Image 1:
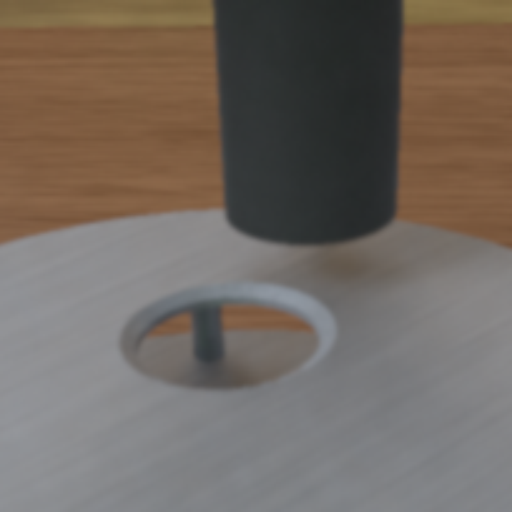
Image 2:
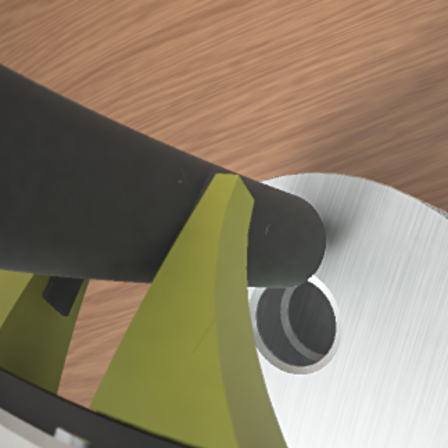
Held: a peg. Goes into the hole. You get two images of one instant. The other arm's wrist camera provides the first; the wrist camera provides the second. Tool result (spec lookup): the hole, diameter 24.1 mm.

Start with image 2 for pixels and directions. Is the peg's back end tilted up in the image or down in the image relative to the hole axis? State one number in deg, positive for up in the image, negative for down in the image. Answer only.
+2
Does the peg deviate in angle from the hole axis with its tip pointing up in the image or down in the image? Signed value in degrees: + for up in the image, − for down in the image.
-2
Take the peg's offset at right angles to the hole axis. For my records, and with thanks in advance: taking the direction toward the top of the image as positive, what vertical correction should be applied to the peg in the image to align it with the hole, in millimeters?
-21 mm
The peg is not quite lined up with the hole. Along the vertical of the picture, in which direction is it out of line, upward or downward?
Upward
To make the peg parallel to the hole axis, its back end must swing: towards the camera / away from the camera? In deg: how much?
0 degrees
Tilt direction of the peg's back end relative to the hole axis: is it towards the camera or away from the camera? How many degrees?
0 degrees
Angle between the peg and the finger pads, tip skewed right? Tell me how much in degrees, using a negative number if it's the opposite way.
-5
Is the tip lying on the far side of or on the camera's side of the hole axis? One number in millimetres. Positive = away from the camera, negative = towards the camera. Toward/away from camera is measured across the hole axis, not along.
-4
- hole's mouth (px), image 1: [227, 333]
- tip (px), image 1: [310, 209]
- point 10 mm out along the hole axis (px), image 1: [221, 261]
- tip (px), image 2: [284, 240]
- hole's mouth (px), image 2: [293, 322]
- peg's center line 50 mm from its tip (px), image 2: [166, 216]
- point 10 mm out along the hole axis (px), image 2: [276, 325]
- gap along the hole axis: 8 mm
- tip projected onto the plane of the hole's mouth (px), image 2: [297, 241]
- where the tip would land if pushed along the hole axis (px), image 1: [312, 266]
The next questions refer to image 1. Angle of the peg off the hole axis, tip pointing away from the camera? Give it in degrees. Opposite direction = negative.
-1
